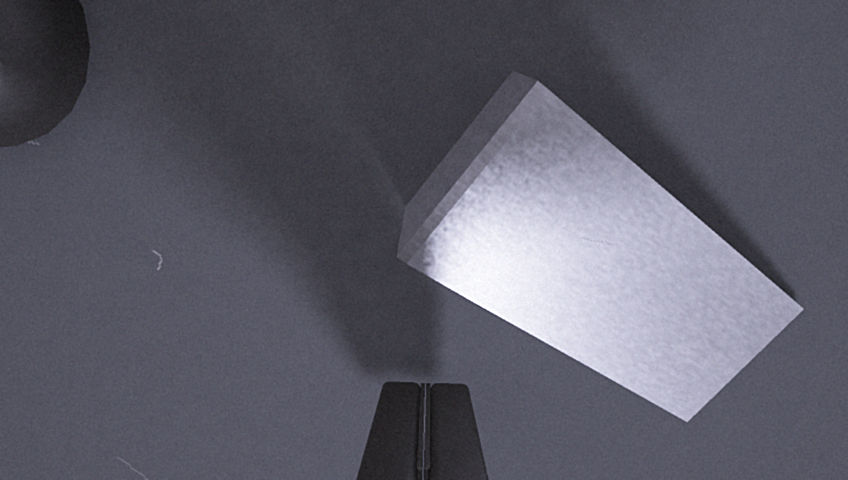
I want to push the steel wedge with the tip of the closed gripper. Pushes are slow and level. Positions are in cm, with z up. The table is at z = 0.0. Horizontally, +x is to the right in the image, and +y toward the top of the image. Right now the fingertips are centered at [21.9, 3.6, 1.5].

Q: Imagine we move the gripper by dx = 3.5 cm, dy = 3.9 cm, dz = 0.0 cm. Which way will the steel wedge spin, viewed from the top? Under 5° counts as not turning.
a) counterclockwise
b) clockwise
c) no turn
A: a
